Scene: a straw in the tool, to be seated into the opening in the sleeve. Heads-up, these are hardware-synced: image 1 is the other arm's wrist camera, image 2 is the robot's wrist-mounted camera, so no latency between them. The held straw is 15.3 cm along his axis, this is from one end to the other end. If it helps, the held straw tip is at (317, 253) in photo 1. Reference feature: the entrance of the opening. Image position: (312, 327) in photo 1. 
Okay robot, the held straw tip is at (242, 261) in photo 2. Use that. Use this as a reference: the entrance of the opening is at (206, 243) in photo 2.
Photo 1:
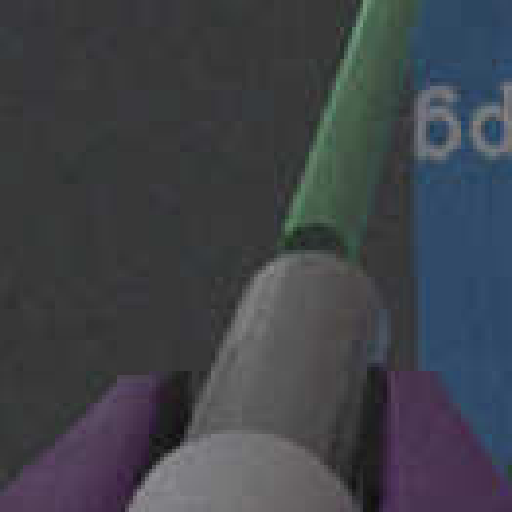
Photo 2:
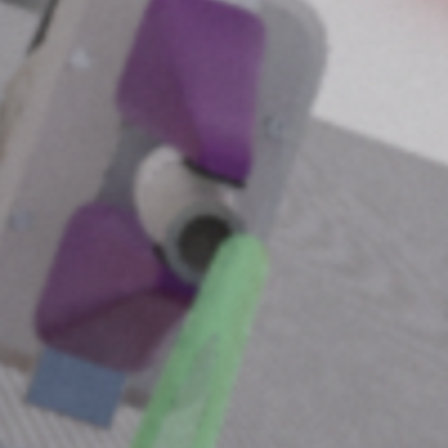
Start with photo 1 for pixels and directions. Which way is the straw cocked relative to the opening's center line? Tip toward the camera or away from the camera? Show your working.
Tip at (317, 253)
50 mm back along its center line: (388, 19)
If it were straight, that would be at (370, 92)
The difference has a component of 78.3 px toward the camera
At about 7.62 px/mm, that's 78.3 / 7.62 = 10.3 mm
Its back end leans asin(10.3 / 50) = 12° that way, so its tip points away from the camera
Answer: away
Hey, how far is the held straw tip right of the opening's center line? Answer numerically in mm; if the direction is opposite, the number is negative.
-1.6
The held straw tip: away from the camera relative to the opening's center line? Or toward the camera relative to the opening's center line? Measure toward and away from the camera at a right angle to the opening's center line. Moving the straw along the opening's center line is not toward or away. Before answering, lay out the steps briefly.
Photo 1: tip at (317, 253), opening at (312, 327)
Photo 2: tip at (242, 261), opening at (206, 243)
Let g be the gap along the axis, d the offset away from photo 1's camera, and s the offset to the right in photo 1
s ≈ -1.6 mm
In photo 1 it looks 6.3 mm out along the axis: 0.44 g - 0.9 d - 0.01 s = 6.3
In photo 2 it looks 4.7 mm out along the axis: 0.23 g + 0.47 d + 0.85 s = 4.7
Solving: g = 20.3 mm, d = 3.0 mm
Answer: away
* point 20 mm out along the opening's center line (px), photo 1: (341, 231)
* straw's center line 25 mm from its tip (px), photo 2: (227, 302)
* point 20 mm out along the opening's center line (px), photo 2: (221, 273)
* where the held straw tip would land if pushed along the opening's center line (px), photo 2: (225, 232)
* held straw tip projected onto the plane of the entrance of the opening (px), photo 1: (284, 353)
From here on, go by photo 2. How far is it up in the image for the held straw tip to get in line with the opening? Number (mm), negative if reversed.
-1.5
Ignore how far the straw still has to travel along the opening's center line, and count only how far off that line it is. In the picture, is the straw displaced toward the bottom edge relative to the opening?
No
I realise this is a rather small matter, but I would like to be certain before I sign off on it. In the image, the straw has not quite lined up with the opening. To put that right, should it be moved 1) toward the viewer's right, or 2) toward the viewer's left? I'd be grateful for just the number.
2
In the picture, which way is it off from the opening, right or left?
right
